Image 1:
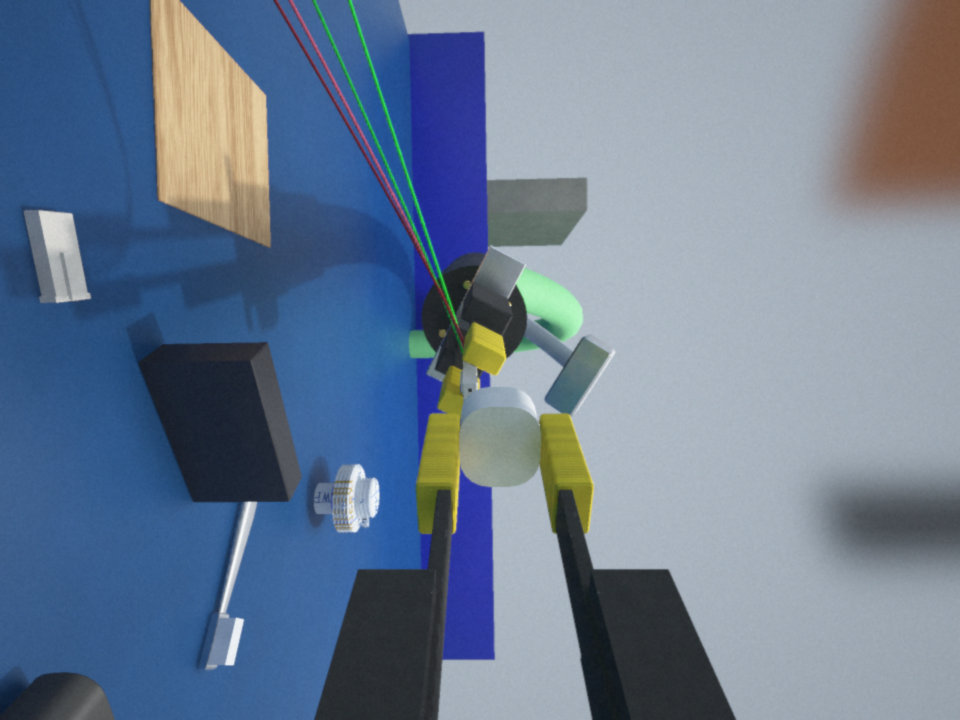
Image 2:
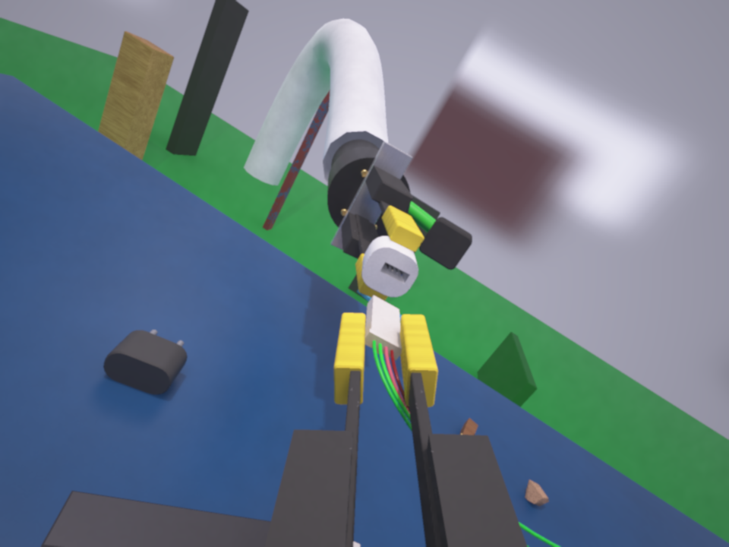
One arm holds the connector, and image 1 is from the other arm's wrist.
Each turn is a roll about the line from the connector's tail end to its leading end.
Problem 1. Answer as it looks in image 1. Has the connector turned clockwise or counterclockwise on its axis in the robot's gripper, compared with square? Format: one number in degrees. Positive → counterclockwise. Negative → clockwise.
30
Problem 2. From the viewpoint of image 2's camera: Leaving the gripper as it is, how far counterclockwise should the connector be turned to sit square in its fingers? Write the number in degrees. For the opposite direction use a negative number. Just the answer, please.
30
